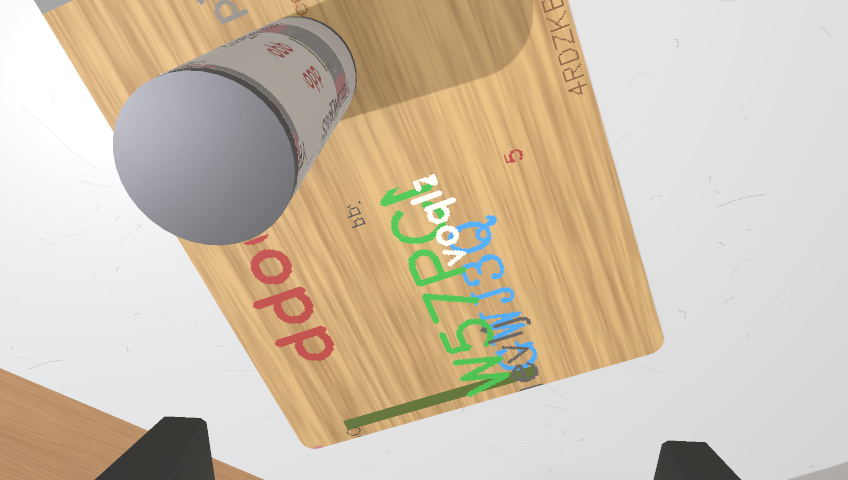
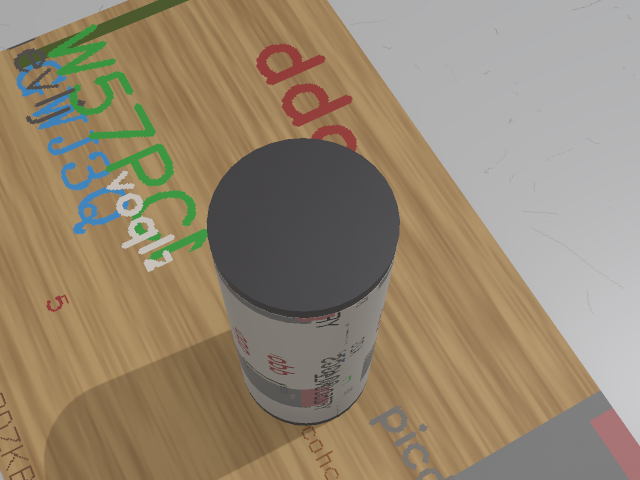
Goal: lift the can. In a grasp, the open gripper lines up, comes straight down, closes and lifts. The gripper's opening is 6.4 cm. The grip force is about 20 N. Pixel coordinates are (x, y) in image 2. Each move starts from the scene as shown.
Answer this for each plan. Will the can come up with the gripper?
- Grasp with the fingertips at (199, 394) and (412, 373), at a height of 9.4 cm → No
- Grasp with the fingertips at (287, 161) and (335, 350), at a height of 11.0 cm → Yes
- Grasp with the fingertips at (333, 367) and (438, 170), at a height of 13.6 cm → No
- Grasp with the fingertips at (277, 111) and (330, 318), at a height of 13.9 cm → No
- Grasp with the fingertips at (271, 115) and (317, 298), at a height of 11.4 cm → No
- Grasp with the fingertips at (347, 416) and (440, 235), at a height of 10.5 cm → No
